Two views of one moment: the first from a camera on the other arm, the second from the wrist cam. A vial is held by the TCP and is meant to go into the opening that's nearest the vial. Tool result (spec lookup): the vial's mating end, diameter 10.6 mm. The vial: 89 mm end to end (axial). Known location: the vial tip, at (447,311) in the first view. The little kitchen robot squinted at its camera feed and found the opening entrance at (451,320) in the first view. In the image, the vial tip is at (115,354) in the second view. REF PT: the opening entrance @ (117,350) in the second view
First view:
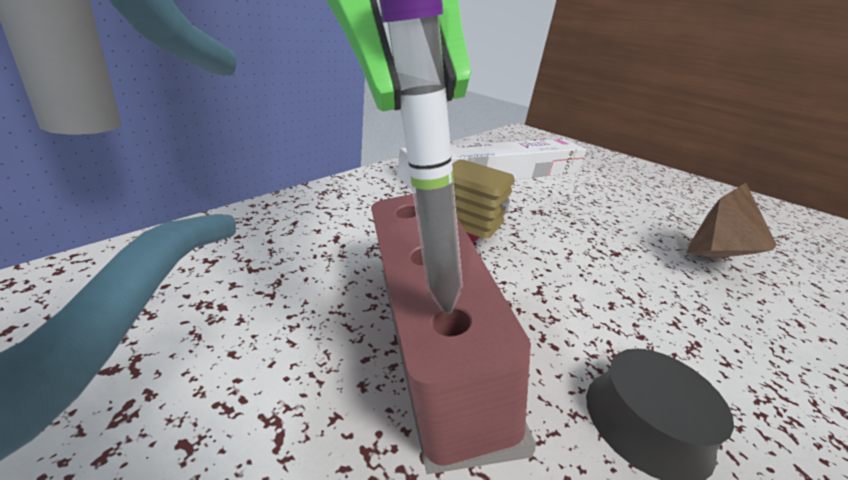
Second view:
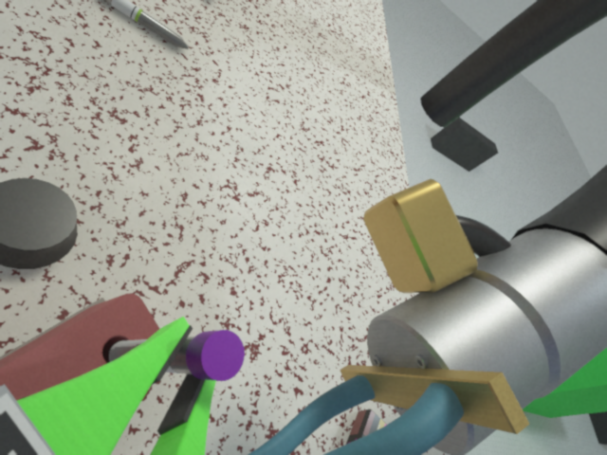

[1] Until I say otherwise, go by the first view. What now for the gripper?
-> Swing the vial's tail end 3° toward the camera, pivoting on its tip. Move the vial 0.8 mm right and 1.9 mm toward the camera. Then guide it straight in.
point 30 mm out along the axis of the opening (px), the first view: (443,241)
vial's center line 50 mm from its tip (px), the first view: (429,157)
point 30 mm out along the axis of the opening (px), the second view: (146,347)
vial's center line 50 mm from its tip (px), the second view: (163,354)
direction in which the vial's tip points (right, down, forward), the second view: [-0.66, 0.23, 0.71]
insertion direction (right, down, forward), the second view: [-0.69, 0.25, 0.68]
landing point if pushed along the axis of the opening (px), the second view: (113,354)
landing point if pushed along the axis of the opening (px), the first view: (448,316)
